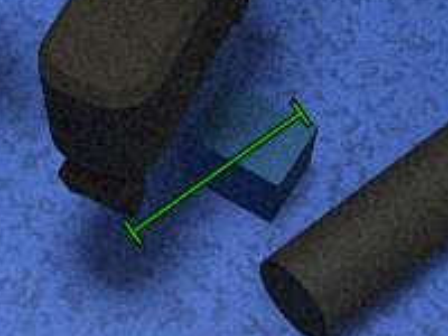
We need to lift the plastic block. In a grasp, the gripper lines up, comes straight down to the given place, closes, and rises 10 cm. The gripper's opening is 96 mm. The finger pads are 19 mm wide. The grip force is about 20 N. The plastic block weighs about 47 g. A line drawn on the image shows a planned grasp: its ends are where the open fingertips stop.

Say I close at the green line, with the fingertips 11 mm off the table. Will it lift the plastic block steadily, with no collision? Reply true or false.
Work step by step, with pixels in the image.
Open fingertips: (132, 232) and (300, 113)
Way in: clear.
The fingers overlap it by 22 mm from their tips.
Width at the pads: 37 mm
Once gripped, the pads press on it head-on.
Weight: about 47 g
Center of mass: (249, 151), 4 mm horizontally from the middle of where it's gripped
The pads can hold that.
Answer: true
